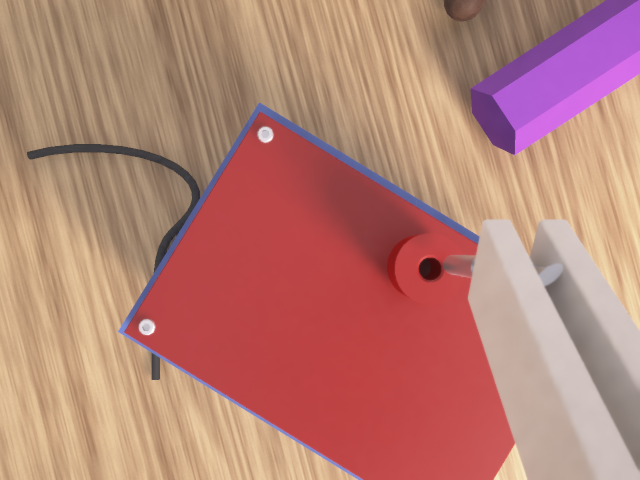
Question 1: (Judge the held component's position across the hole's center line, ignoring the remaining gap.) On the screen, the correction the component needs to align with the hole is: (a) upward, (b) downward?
(b) downward

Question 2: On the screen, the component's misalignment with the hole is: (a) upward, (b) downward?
(a) upward

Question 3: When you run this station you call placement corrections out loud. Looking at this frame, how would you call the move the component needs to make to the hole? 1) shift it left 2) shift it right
1

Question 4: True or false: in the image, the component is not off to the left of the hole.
True
